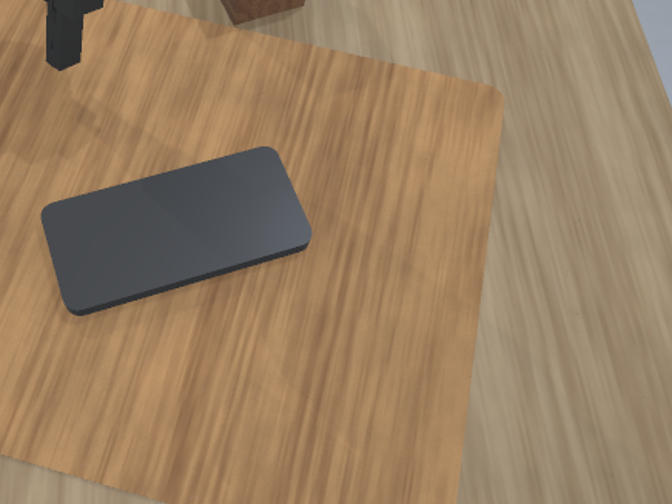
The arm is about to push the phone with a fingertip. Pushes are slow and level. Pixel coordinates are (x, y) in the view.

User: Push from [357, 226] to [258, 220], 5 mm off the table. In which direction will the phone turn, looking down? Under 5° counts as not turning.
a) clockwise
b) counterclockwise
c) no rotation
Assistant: c
